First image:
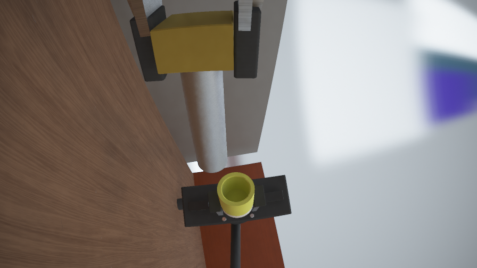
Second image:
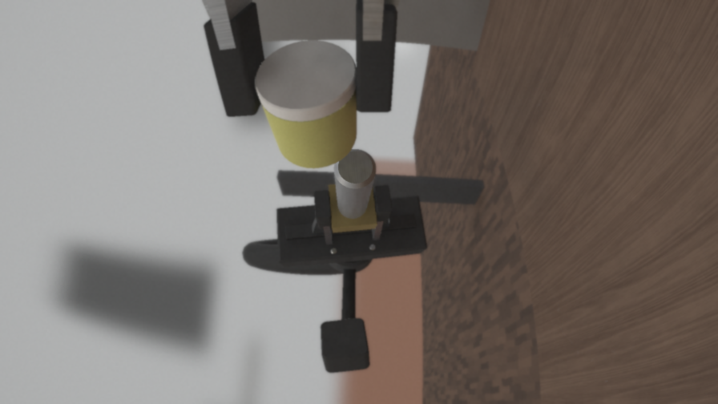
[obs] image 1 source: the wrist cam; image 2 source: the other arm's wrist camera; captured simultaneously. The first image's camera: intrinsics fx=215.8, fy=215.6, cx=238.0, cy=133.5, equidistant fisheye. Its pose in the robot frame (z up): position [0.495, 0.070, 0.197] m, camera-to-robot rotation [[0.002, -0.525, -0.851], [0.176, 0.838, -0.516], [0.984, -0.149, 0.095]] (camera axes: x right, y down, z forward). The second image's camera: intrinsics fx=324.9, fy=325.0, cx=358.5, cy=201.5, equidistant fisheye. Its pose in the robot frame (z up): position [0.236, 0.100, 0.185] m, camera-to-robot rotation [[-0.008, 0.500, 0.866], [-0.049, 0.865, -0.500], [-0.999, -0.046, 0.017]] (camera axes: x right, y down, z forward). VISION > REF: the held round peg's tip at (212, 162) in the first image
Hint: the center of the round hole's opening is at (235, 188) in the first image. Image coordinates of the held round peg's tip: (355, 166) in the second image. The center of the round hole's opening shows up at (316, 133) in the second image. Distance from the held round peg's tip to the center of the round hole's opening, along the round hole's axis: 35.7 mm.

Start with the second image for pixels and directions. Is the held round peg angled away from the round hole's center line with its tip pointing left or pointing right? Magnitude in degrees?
1 degree right
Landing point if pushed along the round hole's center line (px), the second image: (354, 121)
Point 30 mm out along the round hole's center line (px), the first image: (234, 170)
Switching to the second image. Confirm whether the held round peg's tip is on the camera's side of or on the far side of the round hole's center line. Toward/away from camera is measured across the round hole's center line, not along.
Far side
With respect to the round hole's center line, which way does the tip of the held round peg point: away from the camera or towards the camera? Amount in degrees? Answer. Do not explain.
9 degrees towards
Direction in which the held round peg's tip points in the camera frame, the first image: [0.00, 0.74, 0.67]
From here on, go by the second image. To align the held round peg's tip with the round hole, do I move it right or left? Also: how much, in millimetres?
14.7 mm left
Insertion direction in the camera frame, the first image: [0.02, 0.63, 0.78]
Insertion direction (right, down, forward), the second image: [0.00, -0.39, -0.92]
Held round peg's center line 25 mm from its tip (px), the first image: (208, 135)
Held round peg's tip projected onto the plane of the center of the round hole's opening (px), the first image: (217, 185)
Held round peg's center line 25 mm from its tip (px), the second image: (354, 182)
